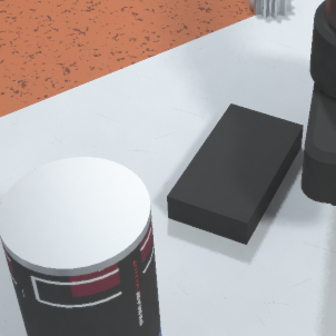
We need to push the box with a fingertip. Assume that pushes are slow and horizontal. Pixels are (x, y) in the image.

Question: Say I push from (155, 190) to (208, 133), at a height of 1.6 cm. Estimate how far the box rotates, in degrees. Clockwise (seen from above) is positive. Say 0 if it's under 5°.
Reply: 0
